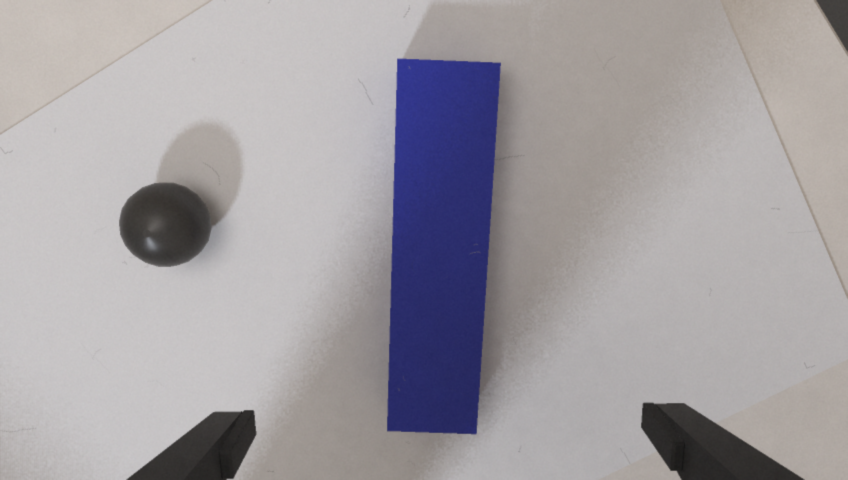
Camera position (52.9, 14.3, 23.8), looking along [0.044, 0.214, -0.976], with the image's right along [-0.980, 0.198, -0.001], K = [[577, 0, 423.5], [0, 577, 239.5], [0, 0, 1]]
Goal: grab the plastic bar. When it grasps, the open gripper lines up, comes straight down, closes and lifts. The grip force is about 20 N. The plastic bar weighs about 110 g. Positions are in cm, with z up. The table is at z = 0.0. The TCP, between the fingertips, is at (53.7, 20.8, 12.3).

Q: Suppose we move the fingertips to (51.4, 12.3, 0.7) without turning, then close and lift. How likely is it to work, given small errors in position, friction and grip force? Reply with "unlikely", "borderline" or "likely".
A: unlikely

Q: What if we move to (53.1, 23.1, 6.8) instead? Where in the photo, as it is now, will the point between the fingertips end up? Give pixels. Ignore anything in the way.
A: (473, 391)

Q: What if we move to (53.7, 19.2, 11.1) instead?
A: (433, 329)

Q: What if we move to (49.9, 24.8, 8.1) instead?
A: (592, 443)

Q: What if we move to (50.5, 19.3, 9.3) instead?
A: (553, 286)
